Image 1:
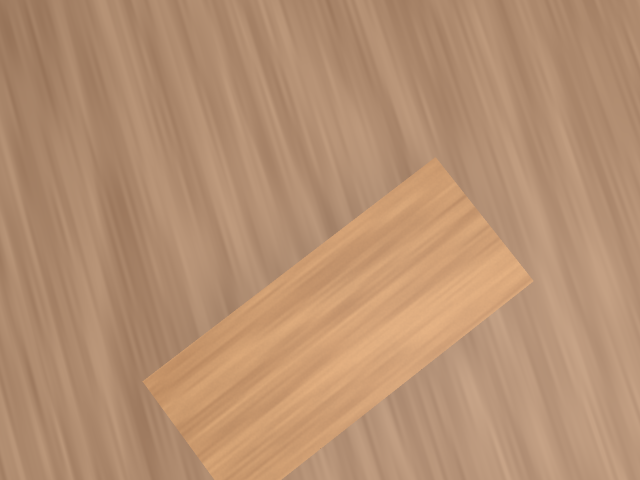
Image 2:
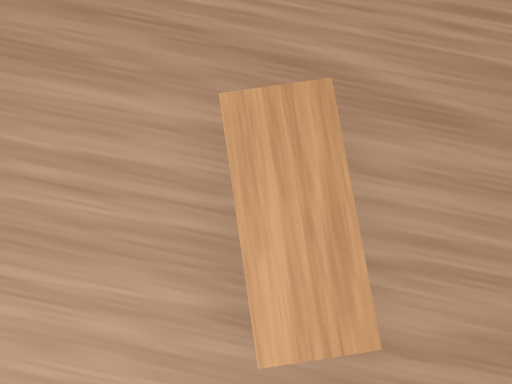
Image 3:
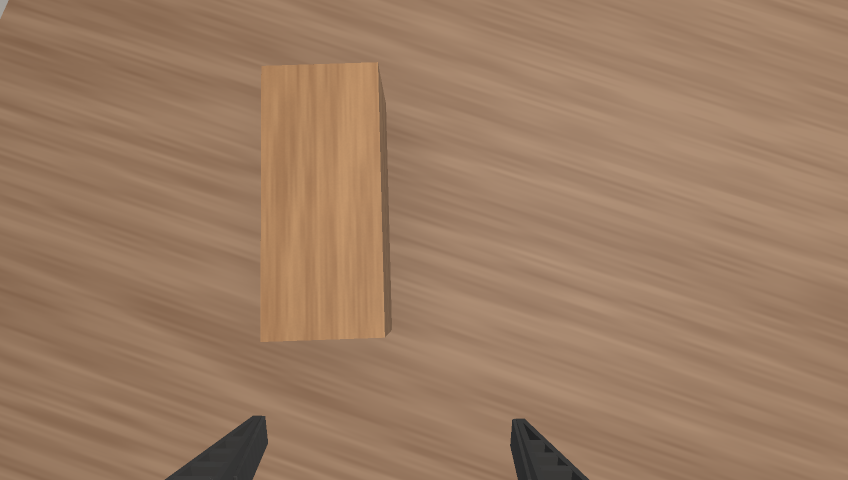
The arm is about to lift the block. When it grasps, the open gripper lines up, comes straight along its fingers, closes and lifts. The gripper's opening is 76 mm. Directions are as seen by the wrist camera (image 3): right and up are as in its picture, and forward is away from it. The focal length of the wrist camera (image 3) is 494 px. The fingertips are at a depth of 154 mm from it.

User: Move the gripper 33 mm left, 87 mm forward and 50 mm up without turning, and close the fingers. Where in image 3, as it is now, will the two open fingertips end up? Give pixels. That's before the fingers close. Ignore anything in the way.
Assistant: [255, 257] and [411, 259]

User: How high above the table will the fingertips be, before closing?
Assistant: 29 mm

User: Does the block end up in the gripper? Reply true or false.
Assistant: true
